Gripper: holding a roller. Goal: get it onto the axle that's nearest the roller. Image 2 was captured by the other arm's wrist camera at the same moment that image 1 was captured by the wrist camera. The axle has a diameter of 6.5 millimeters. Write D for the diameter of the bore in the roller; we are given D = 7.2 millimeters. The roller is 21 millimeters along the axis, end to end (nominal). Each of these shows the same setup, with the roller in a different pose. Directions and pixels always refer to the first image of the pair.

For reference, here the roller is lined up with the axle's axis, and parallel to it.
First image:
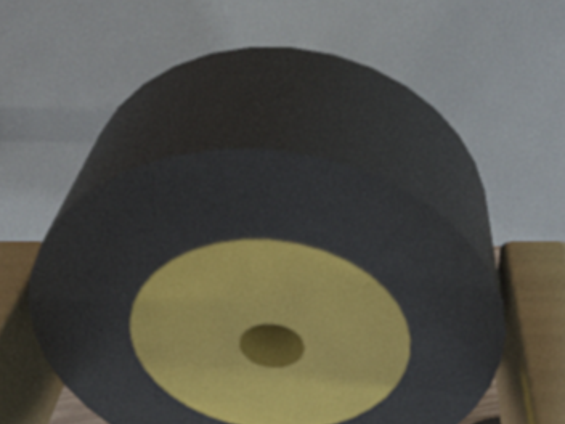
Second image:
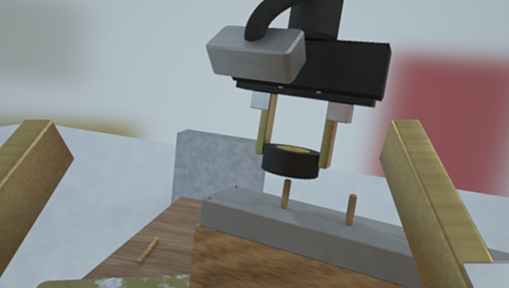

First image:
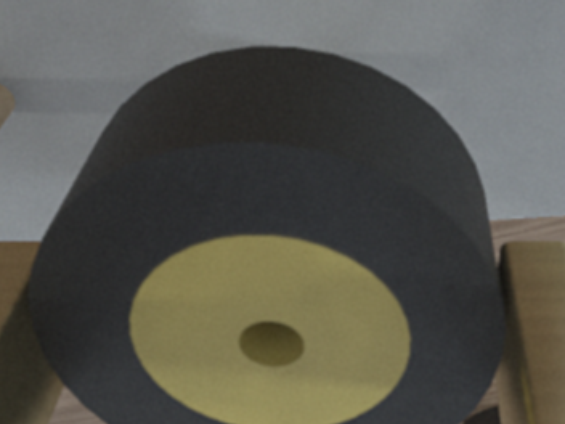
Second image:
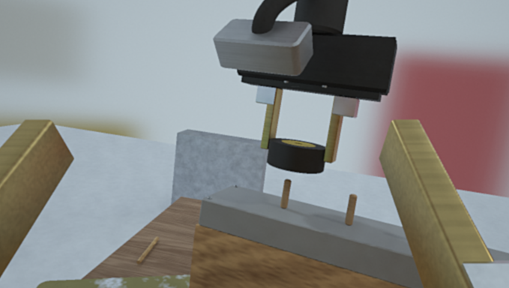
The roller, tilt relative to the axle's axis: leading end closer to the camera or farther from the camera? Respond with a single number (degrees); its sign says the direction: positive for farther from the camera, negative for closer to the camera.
1
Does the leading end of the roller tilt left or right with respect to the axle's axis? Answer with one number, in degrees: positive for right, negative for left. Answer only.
0
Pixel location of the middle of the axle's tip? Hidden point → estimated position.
(322, 159)

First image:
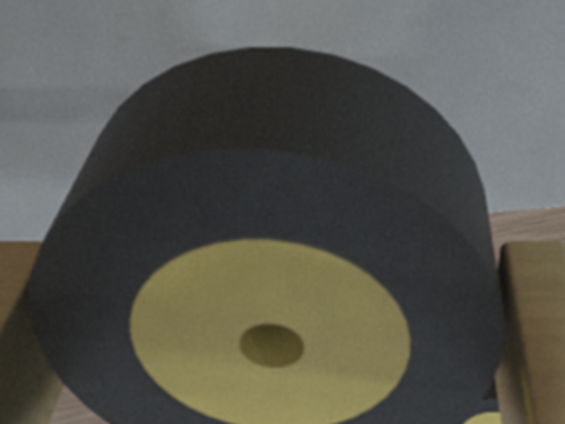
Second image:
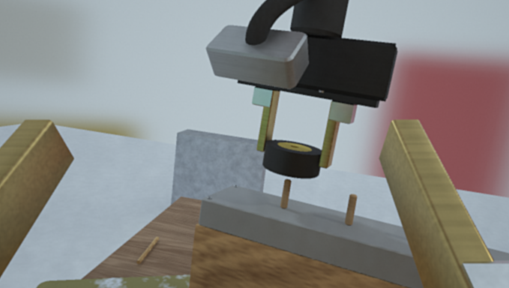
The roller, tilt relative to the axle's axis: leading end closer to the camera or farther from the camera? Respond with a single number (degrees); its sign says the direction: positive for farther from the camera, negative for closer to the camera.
3
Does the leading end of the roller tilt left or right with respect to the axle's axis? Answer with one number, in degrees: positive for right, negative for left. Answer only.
3
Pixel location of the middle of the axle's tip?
(295, 175)

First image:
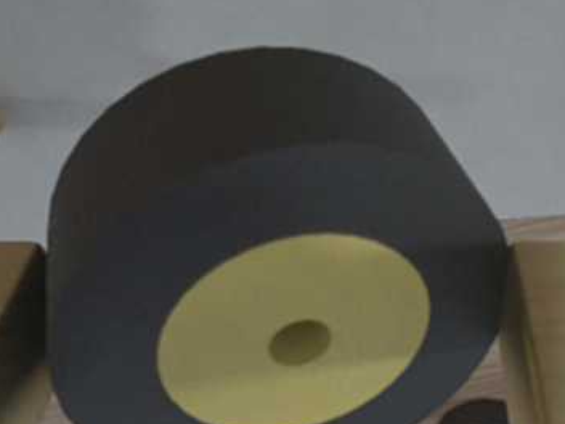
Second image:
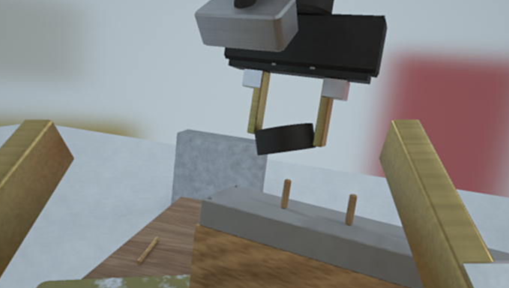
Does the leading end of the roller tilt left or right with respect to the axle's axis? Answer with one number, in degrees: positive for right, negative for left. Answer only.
-18
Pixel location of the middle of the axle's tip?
(272, 170)
